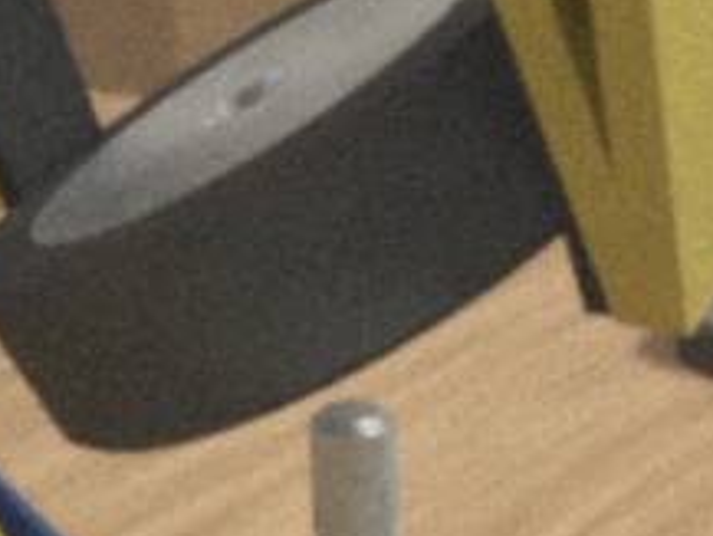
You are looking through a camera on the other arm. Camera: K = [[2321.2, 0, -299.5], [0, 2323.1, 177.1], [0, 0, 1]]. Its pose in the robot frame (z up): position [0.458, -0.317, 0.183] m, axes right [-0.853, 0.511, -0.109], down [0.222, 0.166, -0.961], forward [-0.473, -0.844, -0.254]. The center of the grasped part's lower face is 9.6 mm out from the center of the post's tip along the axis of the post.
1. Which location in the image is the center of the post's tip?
[351, 409]
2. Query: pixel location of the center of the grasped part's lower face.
[353, 260]
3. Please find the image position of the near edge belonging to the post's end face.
[351, 420]
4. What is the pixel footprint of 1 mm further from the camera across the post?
6.7
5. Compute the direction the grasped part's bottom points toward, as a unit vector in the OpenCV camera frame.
[0.57, 0.82, 0.09]
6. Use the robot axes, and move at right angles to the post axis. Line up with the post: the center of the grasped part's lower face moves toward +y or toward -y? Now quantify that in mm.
-y, 2.6 mm
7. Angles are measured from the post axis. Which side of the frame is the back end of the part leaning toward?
Left
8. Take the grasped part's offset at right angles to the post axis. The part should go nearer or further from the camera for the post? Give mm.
Further, 3.3 mm.
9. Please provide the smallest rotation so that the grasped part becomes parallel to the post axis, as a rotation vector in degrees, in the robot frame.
[-21, -20, 0]
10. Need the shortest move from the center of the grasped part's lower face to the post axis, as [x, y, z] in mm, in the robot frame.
[-2.1, -2.6, 0.0]
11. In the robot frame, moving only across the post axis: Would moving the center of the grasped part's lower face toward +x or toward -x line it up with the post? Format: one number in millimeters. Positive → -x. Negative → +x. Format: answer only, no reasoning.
+2.1
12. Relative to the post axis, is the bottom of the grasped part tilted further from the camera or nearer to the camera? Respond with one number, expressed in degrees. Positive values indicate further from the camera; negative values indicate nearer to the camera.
0
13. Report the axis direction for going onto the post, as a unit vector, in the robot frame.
[0.00, 0.00, -1.00]
